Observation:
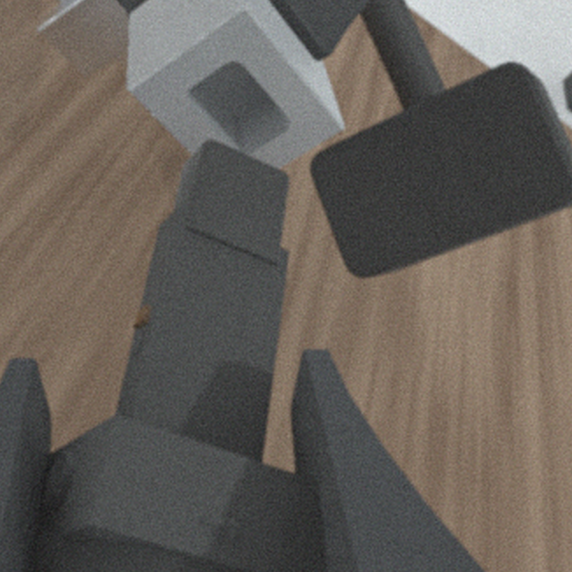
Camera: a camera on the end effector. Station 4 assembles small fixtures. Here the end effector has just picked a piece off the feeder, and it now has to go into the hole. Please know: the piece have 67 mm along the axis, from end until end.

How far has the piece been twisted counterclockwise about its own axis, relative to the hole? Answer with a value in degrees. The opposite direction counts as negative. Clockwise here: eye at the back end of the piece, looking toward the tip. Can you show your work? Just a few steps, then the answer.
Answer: Across its tip, its midline runs from [196, 151] to [275, 186]
Matched to the hole, that would run from [208, 143] to [262, 193]
So it's rolled about 25° counterclockwise
Answer: 25

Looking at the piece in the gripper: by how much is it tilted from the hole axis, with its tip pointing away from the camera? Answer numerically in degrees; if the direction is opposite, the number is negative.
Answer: -14

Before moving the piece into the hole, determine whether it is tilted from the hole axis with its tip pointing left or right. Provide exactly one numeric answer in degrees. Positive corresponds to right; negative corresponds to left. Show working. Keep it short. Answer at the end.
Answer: Tip at [236, 169]
30 mm back along its center line: [200, 371]
If it were straight, that would be at [260, 336]
The difference has a component of 67.3 px left
At about 8.75 px/mm, that's 67.3 / 8.75 = 7.7 mm
Its back end leans asin(7.7 / 30) = 15° that way, so its tip points right
Answer: 15

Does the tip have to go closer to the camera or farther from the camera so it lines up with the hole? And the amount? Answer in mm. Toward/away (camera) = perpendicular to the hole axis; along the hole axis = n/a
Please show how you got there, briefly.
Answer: Tip at [236, 169], hole at [238, 110]
Gap along the axis ≈ 11.4 mm
Pushed straight in, it lands at [230, 122]
Its miss has a component of 10.3 px farther from the camera
Scale that way ≈ 5.59 px/mm
Offset = 10.3 / 5.59 = 1.8 mm
Answer: 1.8 mm closer

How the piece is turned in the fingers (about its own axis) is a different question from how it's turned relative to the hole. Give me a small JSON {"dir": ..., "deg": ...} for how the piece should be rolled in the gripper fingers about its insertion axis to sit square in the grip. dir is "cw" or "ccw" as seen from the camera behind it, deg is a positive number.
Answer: {"dir": "ccw", "deg": 25}

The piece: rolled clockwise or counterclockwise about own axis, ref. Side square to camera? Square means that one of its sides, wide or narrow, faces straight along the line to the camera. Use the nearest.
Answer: Clockwise
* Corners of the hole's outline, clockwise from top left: [180, 95], [236, 56], [295, 126], [241, 160]
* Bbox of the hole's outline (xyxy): [180, 56, 295, 160]
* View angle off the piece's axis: 54°
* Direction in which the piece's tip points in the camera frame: [0.18, -0.83, 0.52]
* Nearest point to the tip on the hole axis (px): [246, 157]
